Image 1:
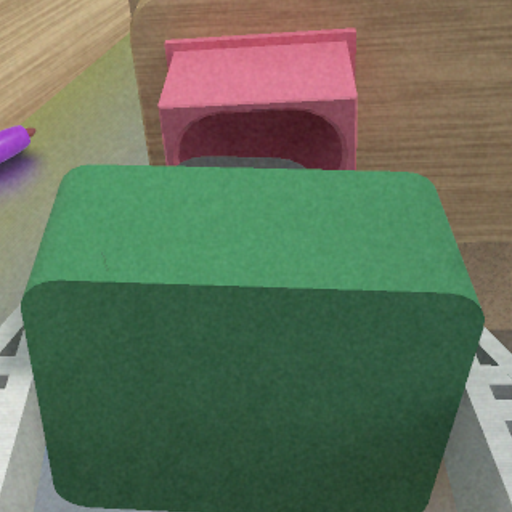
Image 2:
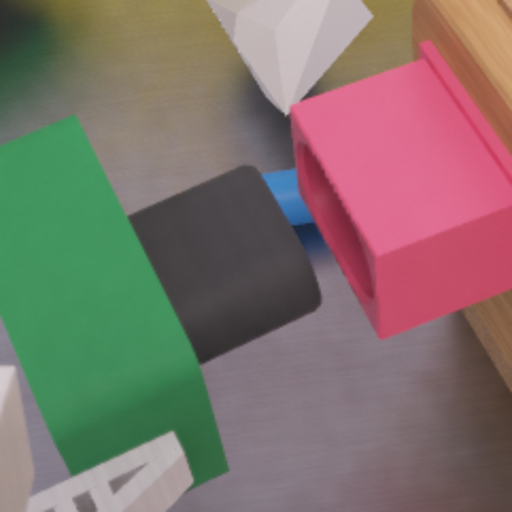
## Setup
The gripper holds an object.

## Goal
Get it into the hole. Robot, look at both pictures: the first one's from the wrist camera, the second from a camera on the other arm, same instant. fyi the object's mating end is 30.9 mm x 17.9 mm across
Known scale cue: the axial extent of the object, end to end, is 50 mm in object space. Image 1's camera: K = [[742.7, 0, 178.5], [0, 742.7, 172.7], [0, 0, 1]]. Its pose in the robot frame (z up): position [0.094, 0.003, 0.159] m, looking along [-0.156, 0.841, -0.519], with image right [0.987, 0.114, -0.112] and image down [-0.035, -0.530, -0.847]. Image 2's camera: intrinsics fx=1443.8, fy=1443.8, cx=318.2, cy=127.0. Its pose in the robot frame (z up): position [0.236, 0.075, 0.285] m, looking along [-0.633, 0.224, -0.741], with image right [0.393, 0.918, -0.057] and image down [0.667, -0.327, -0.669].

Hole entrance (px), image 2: (333, 222)

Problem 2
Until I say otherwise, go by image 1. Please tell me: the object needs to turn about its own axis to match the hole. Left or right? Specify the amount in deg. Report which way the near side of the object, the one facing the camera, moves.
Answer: Left, 6°
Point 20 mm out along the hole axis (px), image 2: (228, 261)
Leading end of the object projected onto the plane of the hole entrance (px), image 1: (241, 172)
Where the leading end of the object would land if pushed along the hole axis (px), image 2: (326, 218)
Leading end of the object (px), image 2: (285, 234)

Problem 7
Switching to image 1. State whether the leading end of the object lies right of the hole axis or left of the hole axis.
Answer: Left

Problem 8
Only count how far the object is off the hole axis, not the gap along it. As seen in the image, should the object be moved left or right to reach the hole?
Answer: Right
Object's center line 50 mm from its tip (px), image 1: (242, 413)

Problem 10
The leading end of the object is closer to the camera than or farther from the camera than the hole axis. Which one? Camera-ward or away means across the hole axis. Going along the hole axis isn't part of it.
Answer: Farther

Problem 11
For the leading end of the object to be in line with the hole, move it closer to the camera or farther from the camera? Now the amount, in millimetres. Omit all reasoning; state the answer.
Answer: Closer, 4 mm
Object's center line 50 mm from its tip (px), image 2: (23, 353)

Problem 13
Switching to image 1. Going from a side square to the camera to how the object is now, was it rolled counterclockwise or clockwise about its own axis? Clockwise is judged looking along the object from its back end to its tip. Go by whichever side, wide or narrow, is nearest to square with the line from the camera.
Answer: Clockwise
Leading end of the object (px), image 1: (239, 194)

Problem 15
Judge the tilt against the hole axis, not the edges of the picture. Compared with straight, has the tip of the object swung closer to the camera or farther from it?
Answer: closer

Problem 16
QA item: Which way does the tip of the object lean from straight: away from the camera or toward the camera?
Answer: The tip leans 3° toward the camera.

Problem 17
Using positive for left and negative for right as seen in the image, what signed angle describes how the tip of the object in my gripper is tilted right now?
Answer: 3°

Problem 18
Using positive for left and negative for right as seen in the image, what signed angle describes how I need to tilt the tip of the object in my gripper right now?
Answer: -3°
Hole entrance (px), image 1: (259, 157)
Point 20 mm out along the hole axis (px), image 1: (256, 216)

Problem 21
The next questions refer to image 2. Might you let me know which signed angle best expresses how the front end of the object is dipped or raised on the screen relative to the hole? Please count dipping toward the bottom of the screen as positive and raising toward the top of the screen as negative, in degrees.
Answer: -4°
